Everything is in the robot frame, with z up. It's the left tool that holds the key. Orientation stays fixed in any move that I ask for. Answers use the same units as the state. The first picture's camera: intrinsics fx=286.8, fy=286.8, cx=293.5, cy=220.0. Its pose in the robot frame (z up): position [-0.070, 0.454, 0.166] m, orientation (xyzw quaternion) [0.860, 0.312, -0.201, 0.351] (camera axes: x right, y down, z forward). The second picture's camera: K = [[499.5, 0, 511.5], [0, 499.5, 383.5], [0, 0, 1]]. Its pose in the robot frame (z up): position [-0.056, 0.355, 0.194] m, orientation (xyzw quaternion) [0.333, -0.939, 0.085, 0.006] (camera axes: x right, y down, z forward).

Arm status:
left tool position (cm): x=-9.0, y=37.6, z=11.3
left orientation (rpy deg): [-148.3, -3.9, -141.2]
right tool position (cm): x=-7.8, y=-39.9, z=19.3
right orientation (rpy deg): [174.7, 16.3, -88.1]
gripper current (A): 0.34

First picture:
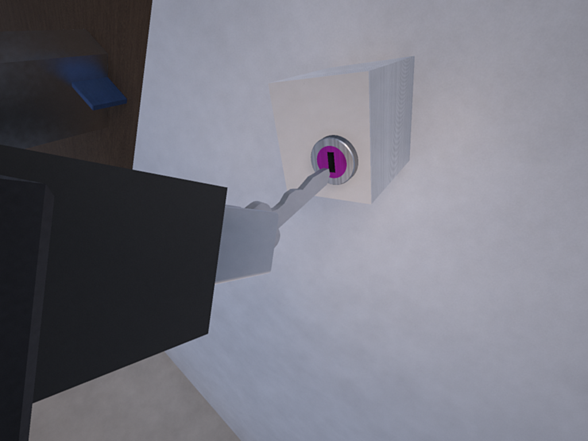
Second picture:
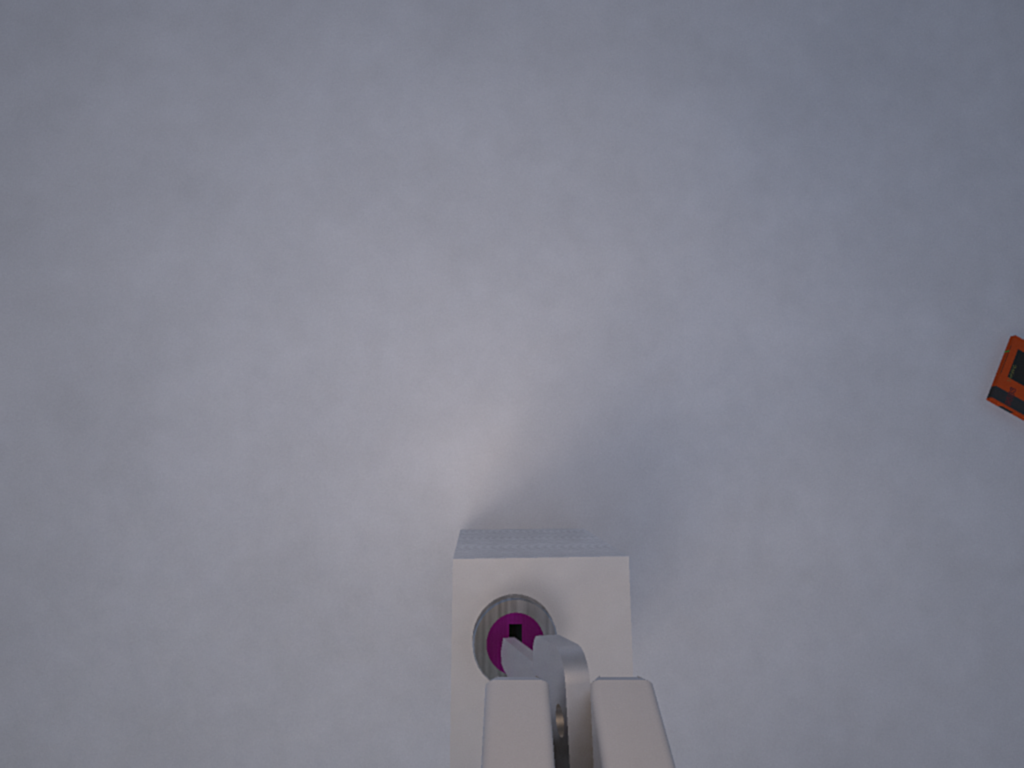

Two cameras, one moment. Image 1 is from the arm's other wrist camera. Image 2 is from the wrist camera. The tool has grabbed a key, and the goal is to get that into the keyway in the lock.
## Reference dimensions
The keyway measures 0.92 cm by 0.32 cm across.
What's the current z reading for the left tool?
11.3 cm
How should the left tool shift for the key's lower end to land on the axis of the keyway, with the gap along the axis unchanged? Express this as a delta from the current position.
x=-0.2, y=-0.1, z=0.0
